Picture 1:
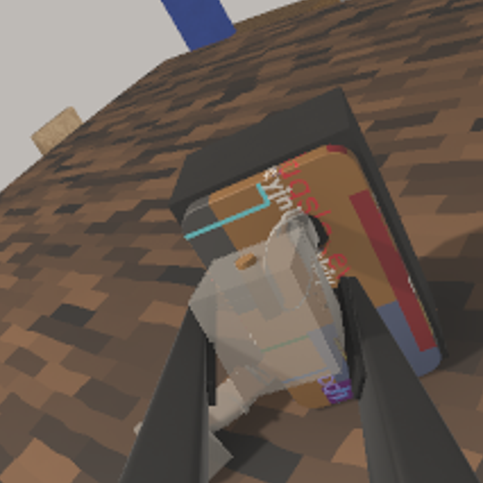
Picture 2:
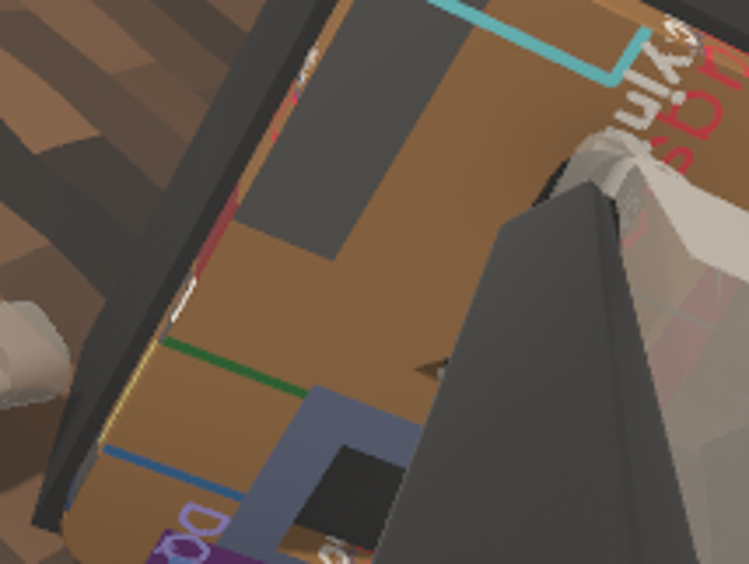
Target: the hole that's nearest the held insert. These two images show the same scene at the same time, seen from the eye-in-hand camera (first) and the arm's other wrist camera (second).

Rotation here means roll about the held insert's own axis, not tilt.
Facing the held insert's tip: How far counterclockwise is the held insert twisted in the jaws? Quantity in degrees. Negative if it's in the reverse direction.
-25
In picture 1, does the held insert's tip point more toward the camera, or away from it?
Away
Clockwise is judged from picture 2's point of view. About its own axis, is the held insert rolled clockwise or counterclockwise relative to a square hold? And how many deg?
25 deg counterclockwise
